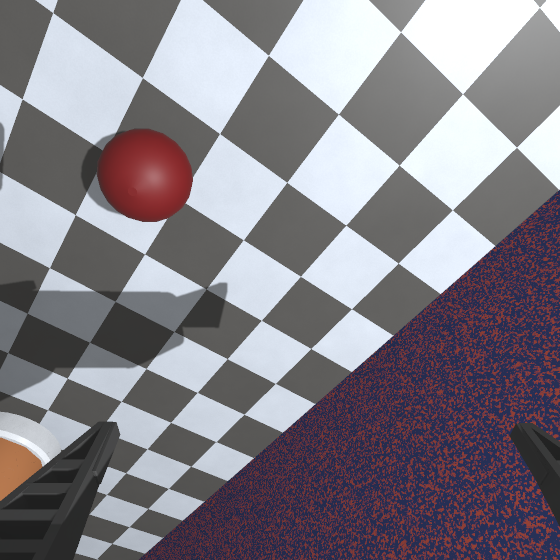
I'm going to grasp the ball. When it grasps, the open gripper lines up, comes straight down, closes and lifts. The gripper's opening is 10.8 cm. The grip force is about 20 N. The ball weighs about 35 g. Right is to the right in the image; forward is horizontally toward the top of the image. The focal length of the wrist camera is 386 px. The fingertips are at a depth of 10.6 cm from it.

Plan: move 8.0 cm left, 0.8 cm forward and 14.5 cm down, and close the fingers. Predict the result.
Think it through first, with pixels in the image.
Open fingertips: (64, 206) and (250, 209)
Their height above the table: 1.6 cm
Way in: clear.
The fingers overlap it by 2.4 cm from their tips.
They only catch its edge, so the first finger pushes it aside.
Answer: A finger catches its edge, and pushes it aside.

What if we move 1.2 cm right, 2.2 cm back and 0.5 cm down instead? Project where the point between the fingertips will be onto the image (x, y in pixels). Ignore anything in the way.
(349, 461)

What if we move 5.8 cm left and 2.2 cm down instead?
(131, 372)

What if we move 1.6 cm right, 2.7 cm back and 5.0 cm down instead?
(340, 368)

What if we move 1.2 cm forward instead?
(319, 397)

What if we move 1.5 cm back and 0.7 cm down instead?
(312, 440)

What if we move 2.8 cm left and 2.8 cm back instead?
(223, 487)

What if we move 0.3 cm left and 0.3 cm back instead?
(307, 435)

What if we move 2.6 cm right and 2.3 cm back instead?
(399, 477)
